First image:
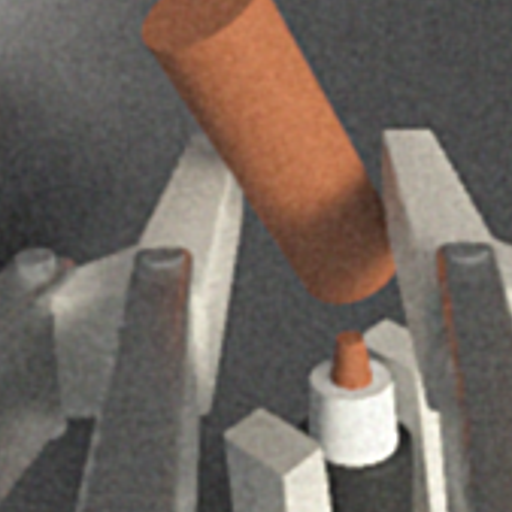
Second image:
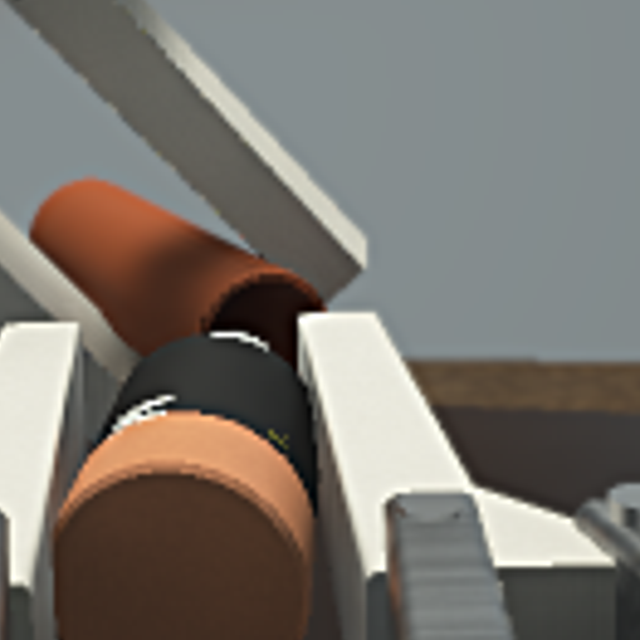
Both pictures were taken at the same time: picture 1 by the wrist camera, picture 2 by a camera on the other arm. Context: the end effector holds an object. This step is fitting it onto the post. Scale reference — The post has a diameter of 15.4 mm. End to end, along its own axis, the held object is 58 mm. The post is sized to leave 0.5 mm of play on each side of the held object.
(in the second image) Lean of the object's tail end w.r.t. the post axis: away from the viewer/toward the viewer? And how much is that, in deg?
Away, 9°
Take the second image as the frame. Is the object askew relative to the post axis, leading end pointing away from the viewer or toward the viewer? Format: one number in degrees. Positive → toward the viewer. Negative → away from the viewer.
9
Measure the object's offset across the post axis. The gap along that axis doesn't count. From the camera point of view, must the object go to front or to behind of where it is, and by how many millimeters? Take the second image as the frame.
To front, 0.9 mm
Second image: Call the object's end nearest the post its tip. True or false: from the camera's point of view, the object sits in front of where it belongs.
False
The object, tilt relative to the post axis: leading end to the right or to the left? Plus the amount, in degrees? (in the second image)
Right, 31°
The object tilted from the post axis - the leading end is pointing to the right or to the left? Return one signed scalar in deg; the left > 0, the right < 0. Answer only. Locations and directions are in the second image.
-31
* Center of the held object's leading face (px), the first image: [351, 258]
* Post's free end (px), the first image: [350, 337]
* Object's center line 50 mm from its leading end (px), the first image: [223, 45]
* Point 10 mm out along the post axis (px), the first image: [349, 283]
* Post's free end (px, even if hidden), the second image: [233, 371]
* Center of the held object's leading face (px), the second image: [264, 347]
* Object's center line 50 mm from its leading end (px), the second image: [105, 250]
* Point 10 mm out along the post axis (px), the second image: [241, 342]
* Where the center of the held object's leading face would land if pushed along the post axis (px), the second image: [255, 385]
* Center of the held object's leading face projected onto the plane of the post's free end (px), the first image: [353, 329]
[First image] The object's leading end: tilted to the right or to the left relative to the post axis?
Right
